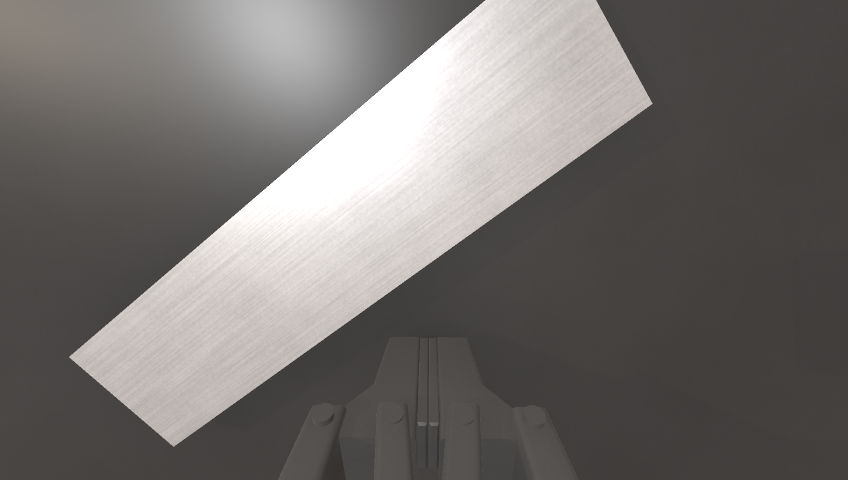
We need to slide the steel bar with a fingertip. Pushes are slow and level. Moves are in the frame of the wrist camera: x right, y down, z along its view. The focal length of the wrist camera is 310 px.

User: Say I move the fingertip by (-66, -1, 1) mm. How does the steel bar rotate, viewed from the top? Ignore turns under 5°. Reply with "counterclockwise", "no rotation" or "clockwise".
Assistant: clockwise

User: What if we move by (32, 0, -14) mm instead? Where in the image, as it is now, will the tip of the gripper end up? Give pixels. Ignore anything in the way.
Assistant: (549, 376)

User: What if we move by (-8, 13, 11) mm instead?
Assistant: (405, 381)
